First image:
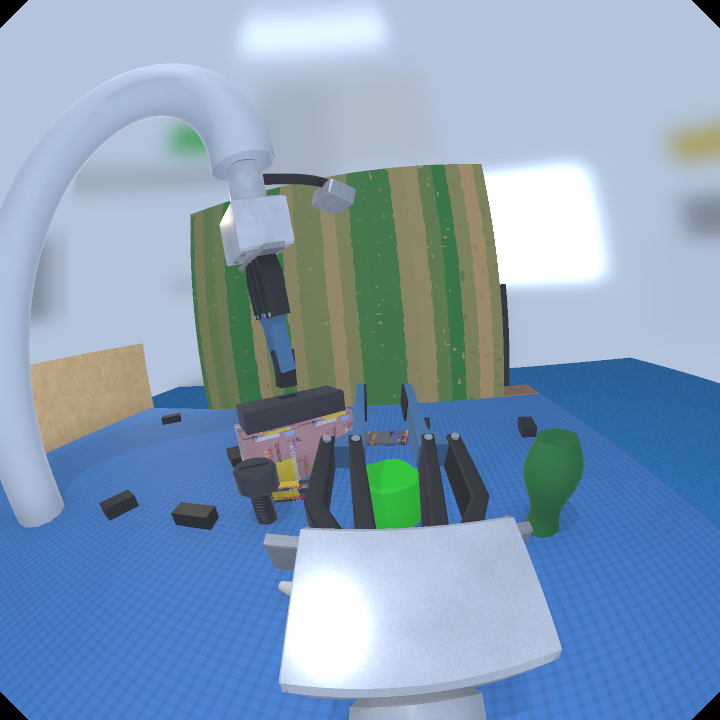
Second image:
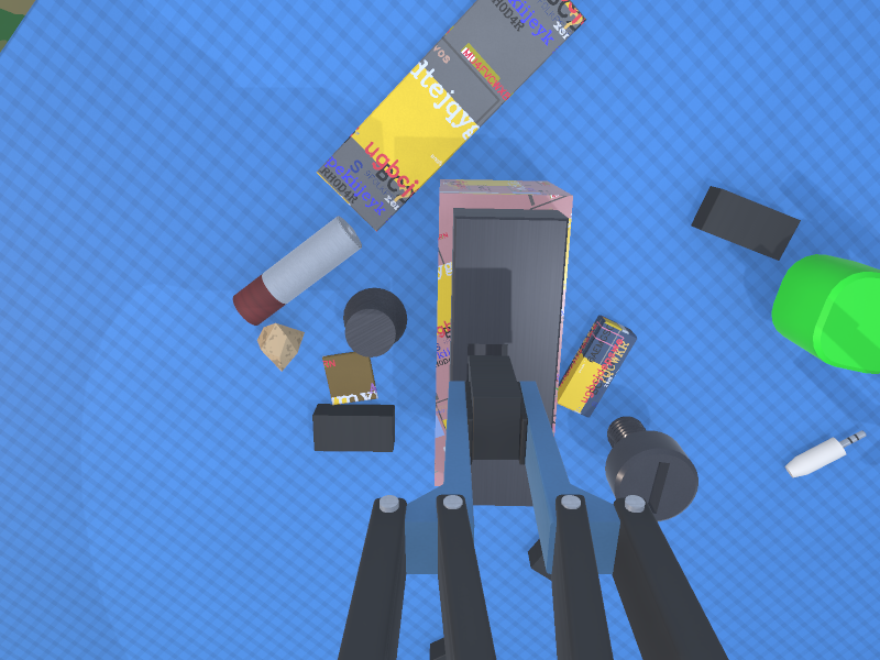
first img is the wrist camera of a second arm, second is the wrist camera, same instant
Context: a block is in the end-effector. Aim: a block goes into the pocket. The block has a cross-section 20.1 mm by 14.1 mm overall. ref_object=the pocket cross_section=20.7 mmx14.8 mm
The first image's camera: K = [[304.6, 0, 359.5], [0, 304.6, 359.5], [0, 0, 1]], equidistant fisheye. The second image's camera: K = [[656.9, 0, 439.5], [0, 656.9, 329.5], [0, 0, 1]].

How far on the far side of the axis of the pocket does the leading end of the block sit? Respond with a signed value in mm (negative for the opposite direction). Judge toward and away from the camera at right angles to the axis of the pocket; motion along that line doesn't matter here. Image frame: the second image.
-0.2
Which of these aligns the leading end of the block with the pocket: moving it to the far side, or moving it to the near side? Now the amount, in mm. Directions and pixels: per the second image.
far side, 0.2 mm
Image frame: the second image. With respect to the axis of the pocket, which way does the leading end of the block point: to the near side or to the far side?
far side
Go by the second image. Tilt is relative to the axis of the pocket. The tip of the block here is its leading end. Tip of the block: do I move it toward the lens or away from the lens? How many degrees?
Toward the lens, 2°
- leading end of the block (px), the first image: (286, 386)
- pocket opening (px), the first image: (288, 396)
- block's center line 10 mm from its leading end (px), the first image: (285, 377)
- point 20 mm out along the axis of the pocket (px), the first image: (285, 379)
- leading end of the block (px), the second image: (488, 382)
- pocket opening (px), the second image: (486, 370)
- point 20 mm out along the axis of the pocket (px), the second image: (490, 391)
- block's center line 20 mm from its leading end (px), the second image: (492, 403)
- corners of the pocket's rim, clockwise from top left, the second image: (467, 343), (507, 344), (505, 396), (466, 395)
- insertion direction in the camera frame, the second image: [0.00, -0.30, 0.95]
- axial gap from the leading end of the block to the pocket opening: 12.0 mm
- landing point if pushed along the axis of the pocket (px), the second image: (486, 370)
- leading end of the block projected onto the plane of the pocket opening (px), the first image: (288, 396)
